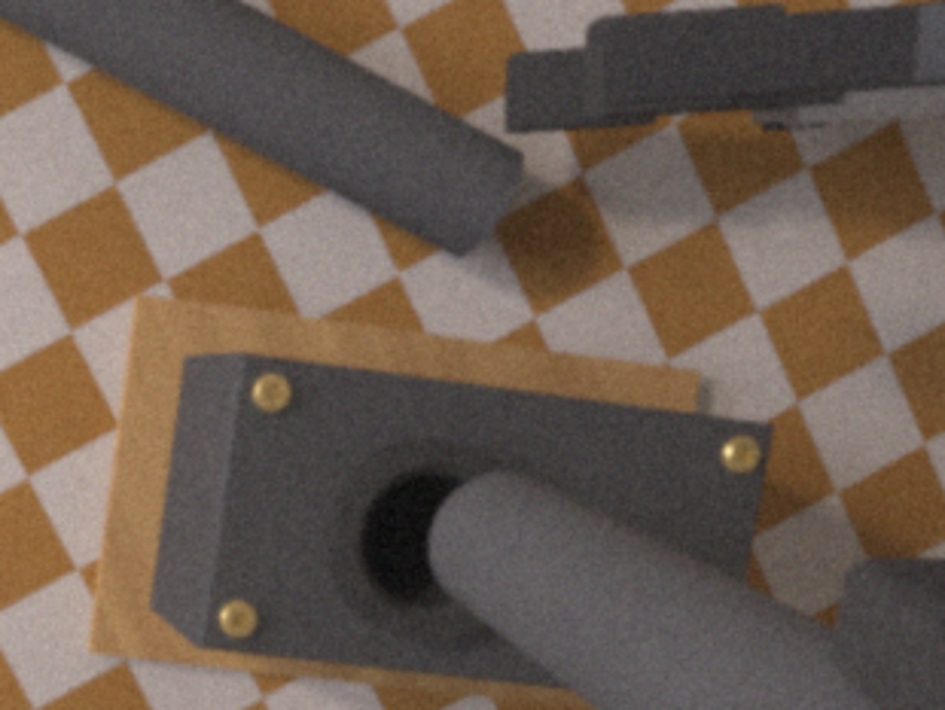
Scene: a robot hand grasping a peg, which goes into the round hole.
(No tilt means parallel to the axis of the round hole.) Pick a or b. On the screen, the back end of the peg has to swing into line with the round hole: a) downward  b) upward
b
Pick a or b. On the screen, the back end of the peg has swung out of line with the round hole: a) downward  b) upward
a
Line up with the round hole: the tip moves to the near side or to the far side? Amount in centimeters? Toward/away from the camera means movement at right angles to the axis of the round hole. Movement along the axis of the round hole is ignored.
near side, 0.53 cm
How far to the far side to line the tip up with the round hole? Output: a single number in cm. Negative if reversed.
-0.53
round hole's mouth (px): (434, 541)
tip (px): (498, 541)
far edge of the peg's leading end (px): (561, 559)
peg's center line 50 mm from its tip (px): (661, 644)
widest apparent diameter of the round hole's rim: 137 px
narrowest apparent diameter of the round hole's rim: 129 px
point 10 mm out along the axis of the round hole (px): (459, 549)
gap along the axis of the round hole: 1.00 cm
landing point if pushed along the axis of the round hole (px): (471, 534)
